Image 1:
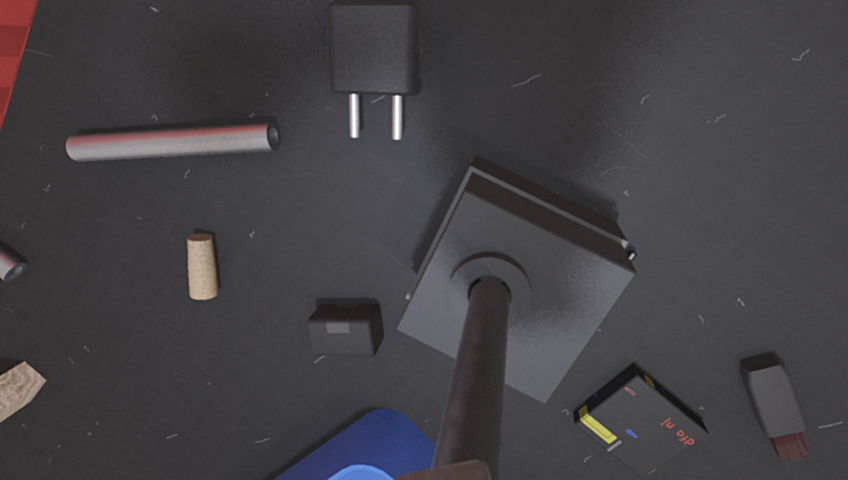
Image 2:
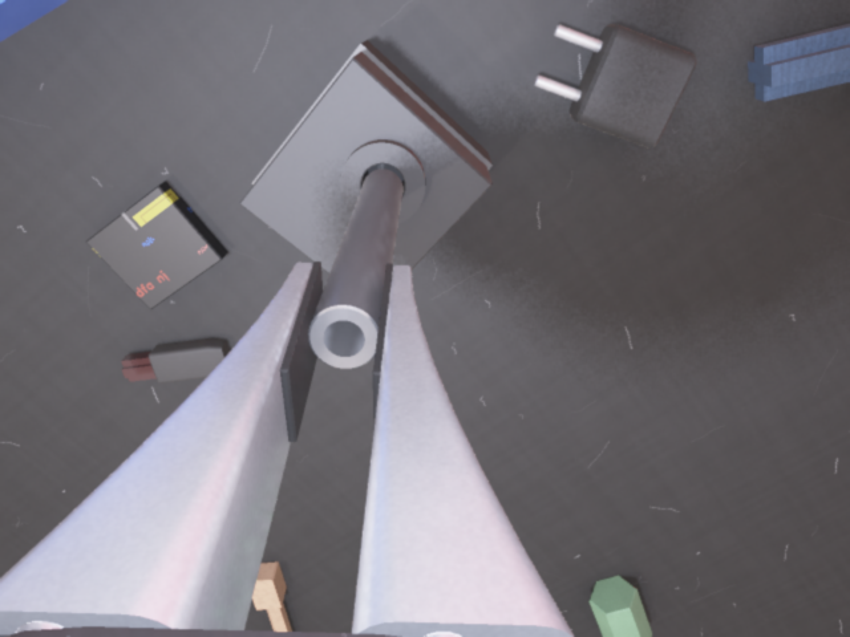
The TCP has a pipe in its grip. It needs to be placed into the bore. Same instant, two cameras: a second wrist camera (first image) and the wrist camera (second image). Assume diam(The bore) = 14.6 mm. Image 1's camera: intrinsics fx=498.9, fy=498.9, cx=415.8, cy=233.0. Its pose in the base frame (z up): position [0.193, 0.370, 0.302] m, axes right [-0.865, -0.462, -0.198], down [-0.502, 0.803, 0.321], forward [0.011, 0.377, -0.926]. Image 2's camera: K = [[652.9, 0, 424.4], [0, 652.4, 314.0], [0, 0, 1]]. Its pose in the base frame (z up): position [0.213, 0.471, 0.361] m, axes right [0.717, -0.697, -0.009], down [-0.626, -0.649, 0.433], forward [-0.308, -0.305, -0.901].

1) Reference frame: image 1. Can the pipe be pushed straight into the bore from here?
Yes. It's lined up and straight, so guide it straight in.
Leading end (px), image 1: (489, 297)
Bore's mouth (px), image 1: (489, 295)
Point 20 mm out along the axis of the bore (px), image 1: (485, 323)
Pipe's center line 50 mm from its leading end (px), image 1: (477, 385)
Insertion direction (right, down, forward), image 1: [0.20, -0.32, 0.93]
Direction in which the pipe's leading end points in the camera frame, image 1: [0.20, -0.32, 0.93]
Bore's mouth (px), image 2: (382, 185)
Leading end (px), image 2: (382, 188)
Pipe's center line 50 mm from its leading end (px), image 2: (370, 237)
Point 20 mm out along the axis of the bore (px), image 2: (378, 202)
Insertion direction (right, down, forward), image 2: [0.01, -0.43, 0.90]
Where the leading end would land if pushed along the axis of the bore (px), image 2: (383, 187)
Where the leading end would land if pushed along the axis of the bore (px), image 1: (490, 295)
